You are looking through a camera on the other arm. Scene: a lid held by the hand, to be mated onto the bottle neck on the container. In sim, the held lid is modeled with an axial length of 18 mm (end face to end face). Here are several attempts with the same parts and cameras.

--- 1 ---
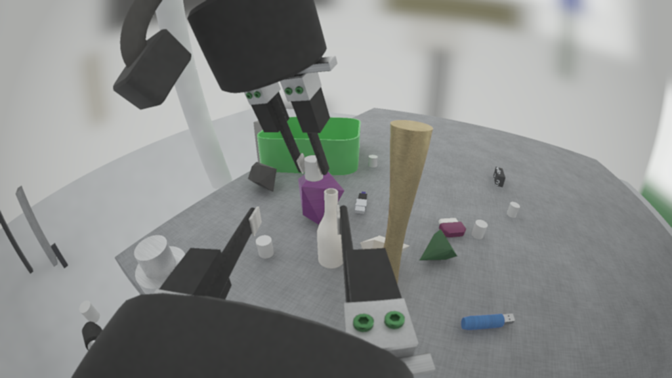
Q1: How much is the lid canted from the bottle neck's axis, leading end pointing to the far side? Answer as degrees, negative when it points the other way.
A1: 1

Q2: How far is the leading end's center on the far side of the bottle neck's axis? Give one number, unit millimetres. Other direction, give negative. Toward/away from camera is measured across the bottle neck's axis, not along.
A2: 21.9

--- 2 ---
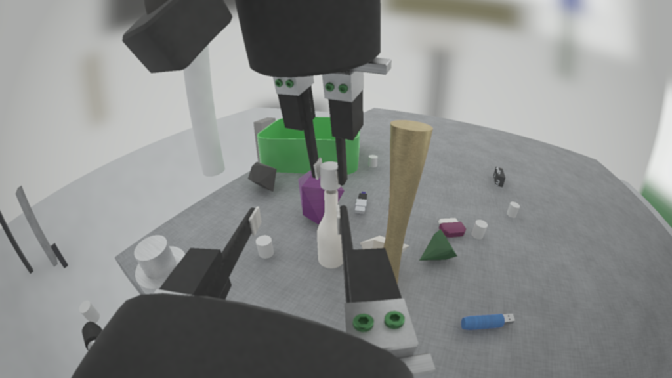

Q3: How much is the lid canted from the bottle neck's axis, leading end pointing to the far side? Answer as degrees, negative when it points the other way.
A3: 0

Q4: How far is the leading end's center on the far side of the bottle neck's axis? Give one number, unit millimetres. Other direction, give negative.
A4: -0.1

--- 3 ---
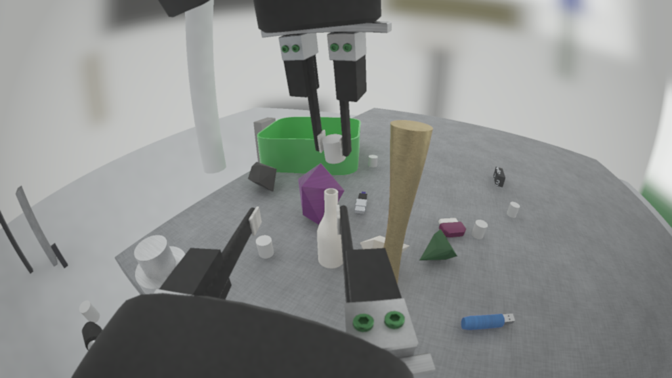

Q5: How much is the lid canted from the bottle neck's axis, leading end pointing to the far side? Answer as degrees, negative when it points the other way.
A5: 8

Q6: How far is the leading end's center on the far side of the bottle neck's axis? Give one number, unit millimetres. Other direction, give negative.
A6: 8.0

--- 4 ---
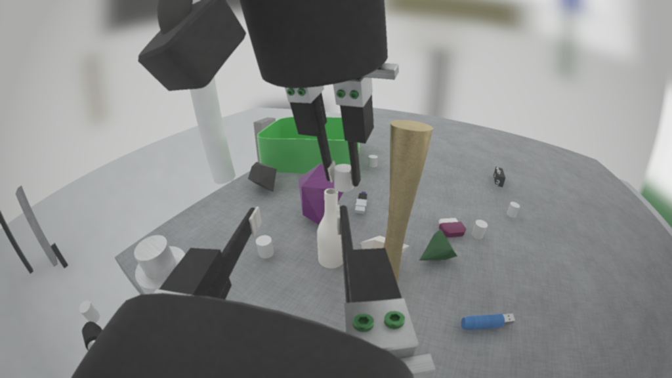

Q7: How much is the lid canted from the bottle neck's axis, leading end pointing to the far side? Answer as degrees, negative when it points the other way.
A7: 0

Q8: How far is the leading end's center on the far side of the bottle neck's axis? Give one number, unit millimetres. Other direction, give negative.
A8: 4.9

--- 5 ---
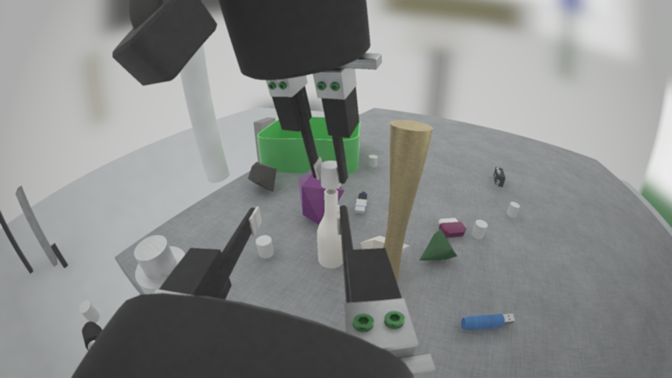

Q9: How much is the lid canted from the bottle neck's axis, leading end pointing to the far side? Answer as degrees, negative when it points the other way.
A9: 0

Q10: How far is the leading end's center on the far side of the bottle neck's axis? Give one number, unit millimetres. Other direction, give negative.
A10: 0.0

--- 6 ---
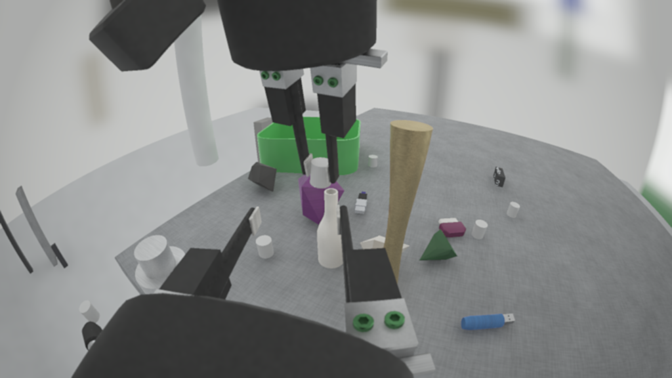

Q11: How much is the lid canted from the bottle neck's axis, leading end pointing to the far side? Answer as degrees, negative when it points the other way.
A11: 3

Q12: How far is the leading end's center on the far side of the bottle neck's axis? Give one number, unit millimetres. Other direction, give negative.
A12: -7.7

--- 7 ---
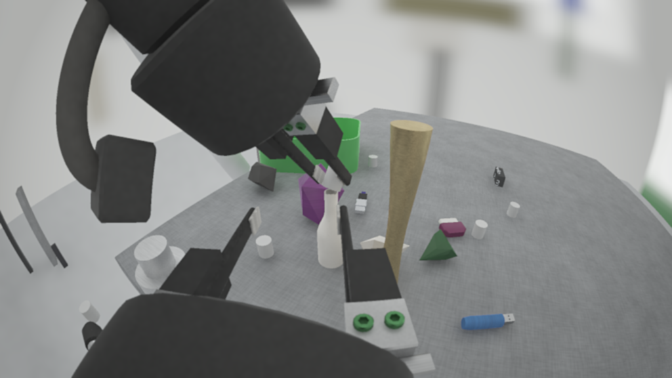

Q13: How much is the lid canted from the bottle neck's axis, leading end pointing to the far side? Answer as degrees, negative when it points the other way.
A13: -18

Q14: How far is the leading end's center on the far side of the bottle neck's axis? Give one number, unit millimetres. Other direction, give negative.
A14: -0.2

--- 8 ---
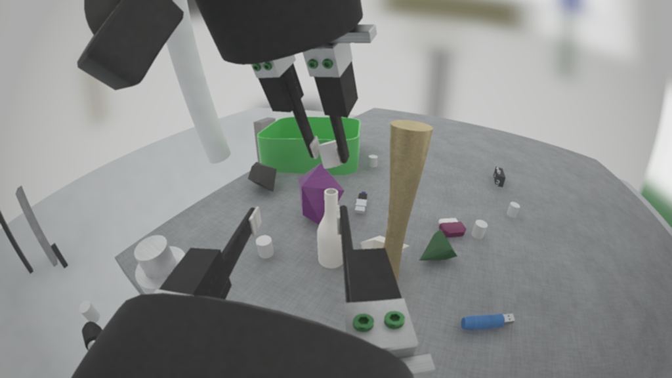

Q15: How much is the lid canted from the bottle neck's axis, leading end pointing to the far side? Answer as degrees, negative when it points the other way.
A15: -14

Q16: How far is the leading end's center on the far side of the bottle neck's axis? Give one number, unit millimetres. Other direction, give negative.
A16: -4.1
